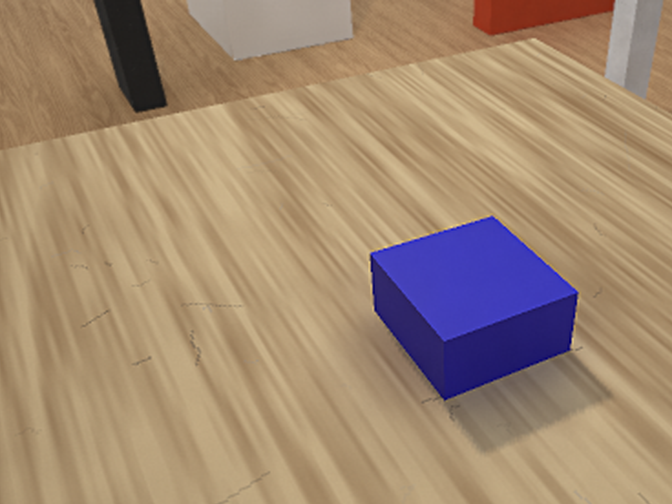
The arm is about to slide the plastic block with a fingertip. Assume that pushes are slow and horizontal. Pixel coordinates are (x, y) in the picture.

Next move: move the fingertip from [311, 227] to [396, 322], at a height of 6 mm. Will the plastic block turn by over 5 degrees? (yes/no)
yes
